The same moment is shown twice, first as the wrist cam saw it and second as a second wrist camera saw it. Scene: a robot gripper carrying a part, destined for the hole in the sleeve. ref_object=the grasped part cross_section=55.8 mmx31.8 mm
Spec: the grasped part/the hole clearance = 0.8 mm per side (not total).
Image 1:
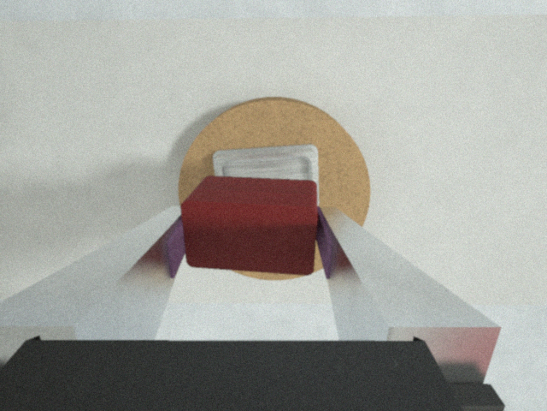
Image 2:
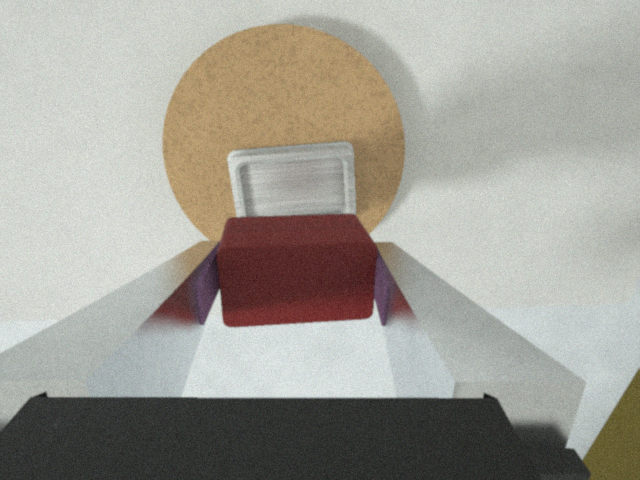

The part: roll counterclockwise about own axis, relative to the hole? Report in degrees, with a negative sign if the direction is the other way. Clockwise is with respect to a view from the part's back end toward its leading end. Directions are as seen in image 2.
-5
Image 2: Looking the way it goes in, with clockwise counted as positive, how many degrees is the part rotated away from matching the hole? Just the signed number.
+5
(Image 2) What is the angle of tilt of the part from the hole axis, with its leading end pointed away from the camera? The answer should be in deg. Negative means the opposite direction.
+1
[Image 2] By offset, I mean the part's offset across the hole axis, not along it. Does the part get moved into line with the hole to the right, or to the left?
left
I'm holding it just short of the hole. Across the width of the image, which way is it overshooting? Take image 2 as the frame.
To the right.
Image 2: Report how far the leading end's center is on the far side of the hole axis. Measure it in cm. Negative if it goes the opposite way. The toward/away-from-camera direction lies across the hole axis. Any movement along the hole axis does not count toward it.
+0.94
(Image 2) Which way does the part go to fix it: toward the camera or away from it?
Toward the camera, 9.4 mm.
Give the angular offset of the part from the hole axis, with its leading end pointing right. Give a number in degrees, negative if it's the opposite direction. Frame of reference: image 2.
-5
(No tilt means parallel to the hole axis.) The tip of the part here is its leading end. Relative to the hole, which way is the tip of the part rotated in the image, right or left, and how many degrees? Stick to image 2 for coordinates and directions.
Left, 5 degrees
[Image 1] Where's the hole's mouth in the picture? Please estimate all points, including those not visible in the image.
(266, 185)
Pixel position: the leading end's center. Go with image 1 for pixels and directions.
(259, 207)
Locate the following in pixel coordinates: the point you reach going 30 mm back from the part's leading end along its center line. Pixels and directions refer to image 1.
(249, 235)
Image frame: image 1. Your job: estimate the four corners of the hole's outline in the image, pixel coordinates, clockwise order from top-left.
(220, 164), (308, 158), (310, 206), (227, 211)
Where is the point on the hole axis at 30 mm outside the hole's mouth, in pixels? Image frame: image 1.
(264, 202)
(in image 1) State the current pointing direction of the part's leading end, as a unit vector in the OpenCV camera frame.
[0.11, -0.39, 0.91]
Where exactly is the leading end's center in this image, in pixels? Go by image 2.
(293, 249)
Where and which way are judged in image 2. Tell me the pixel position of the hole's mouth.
(293, 191)
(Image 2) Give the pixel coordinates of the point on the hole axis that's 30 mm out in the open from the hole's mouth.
(292, 207)
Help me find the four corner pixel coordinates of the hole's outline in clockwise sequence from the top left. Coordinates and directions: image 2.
(237, 166), (343, 157), (346, 215), (246, 223)
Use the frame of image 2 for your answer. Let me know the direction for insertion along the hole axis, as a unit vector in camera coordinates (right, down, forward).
[-0.04, -0.38, 0.93]
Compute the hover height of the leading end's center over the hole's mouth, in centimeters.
5.98 cm
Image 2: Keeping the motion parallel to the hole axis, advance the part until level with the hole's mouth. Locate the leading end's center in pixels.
(295, 207)
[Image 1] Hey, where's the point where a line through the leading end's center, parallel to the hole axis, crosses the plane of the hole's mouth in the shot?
(265, 172)
